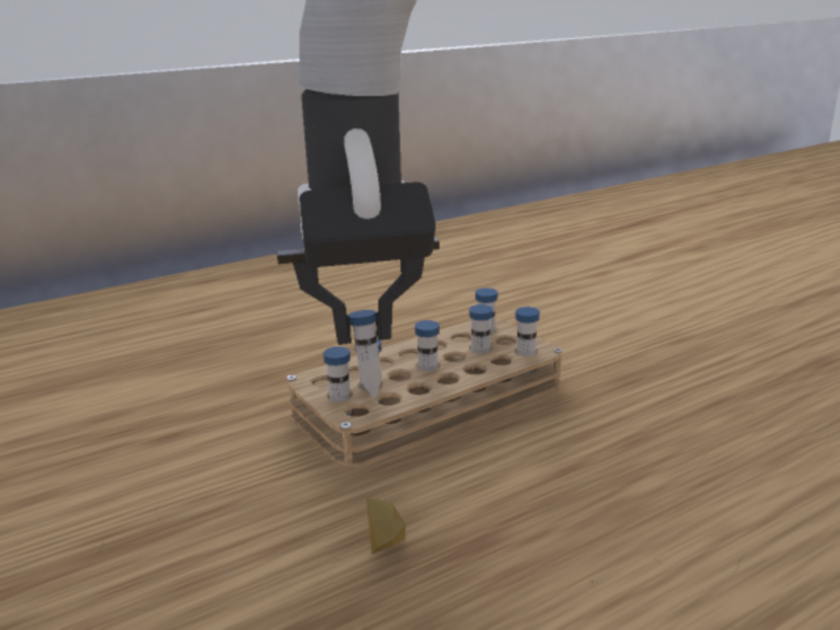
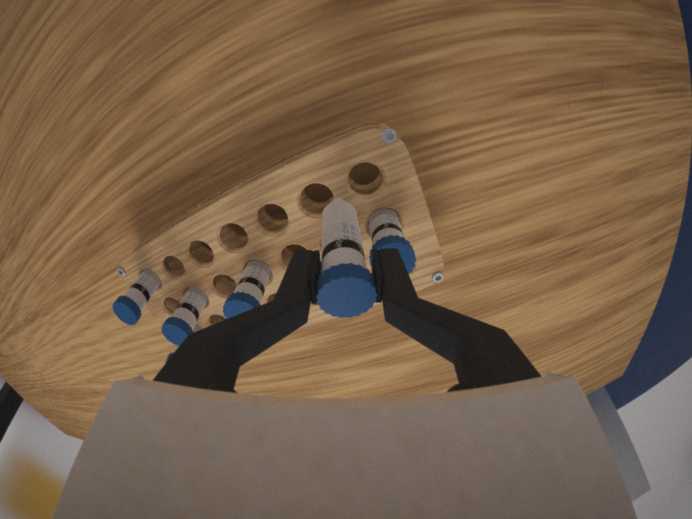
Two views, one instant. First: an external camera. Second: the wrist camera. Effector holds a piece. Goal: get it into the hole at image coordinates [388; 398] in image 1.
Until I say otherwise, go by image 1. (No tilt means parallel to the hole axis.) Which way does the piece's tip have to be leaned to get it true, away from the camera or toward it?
Away

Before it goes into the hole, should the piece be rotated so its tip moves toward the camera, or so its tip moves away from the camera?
It should be rotated so its tip moves away from the camera.

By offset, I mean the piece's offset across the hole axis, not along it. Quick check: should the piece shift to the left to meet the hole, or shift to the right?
It should shift to the right.

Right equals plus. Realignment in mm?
10 mm

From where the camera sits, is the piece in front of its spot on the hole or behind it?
in front

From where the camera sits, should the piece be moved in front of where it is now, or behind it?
behind

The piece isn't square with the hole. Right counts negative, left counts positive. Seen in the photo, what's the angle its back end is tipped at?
4.9°

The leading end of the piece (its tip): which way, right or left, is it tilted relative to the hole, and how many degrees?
Right, 4.9°
